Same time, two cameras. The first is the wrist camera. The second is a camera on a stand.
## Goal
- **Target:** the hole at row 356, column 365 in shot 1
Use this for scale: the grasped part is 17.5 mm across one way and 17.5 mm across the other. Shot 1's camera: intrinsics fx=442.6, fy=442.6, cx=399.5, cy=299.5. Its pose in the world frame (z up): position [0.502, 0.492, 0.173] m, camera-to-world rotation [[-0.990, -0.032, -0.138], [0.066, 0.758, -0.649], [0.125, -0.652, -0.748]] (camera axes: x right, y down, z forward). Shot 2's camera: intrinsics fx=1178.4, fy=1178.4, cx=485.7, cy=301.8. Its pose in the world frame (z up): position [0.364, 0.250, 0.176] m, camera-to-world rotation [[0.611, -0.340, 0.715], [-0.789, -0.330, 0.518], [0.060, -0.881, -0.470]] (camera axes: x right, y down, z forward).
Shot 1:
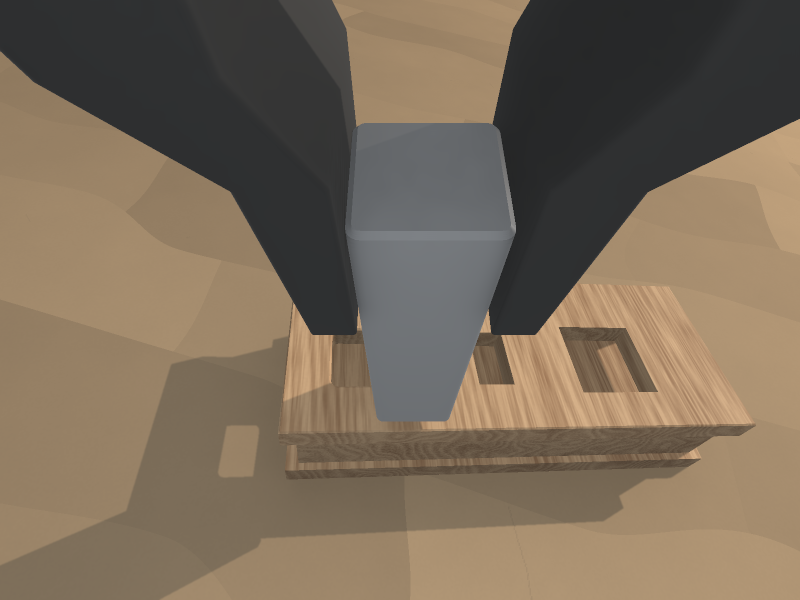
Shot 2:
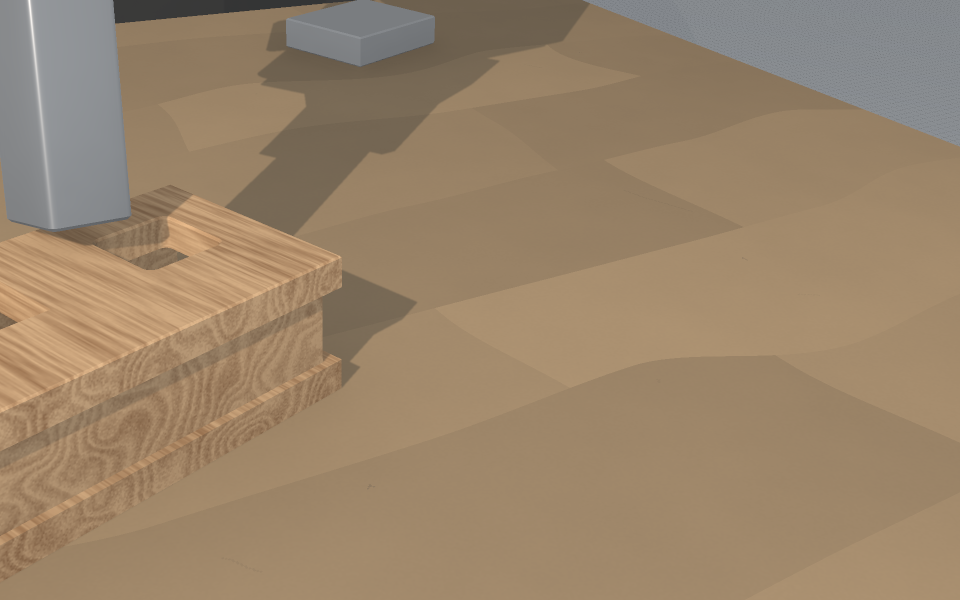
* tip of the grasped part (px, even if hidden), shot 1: [412, 386]
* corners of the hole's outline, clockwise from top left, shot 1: [332, 329], [395, 330], [400, 385], [330, 385]
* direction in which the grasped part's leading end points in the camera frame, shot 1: [0.00, 0.50, 0.87]
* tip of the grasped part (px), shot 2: [69, 220]
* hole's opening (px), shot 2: [157, 241]
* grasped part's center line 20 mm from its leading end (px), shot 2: [59, 116]
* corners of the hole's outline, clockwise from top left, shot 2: [91, 242], [164, 215], [223, 241], [150, 270]
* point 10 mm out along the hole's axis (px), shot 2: [154, 195]
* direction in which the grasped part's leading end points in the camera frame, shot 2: [0.00, 0.96, 0.27]
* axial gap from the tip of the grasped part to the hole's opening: 4.5 mm
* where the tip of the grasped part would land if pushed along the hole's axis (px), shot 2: [72, 241]
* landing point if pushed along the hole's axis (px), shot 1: [410, 395]

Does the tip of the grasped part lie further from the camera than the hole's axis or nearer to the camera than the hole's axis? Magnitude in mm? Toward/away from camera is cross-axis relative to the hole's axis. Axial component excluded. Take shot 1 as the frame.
9.1 mm nearer

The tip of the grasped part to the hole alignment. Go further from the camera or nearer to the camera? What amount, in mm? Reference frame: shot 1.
9.1 mm further

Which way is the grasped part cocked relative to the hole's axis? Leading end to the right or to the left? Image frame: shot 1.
right

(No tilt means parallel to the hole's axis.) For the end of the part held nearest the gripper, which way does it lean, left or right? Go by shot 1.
left

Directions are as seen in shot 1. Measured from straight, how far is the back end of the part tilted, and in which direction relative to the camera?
12°, toward the camera

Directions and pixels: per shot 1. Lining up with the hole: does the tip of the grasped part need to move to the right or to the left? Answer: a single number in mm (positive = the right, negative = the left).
-13.5

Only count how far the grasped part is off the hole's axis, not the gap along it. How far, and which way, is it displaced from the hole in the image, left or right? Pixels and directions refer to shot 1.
13.5 mm right

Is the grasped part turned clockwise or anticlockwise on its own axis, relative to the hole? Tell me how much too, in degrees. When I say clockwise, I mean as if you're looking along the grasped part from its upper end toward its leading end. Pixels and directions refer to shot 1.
4° clockwise

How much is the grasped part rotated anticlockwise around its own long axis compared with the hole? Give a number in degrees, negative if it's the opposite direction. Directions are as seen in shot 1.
-4

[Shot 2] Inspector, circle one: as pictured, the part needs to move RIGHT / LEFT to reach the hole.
Right
